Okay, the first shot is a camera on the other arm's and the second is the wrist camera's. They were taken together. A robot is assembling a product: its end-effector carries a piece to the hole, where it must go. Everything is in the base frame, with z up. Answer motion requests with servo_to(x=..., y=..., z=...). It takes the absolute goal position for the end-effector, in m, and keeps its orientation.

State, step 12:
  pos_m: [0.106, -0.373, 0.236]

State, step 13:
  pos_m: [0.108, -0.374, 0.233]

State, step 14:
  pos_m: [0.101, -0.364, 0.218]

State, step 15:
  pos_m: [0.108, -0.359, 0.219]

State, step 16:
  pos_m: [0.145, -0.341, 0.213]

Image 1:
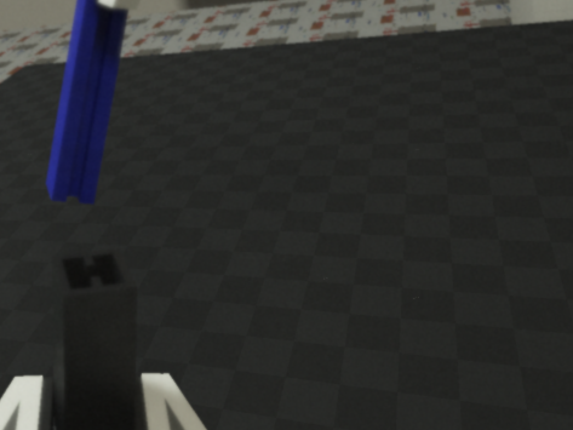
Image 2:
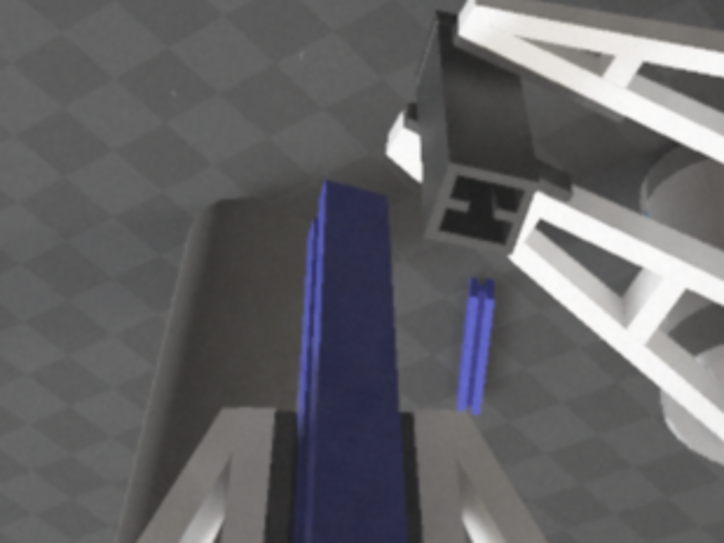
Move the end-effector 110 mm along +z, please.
servo_to(x=0.145, y=-0.341, z=0.323)
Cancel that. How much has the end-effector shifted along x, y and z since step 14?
[0.044, 0.023, -0.005]
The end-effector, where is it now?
[0.145, -0.341, 0.213]
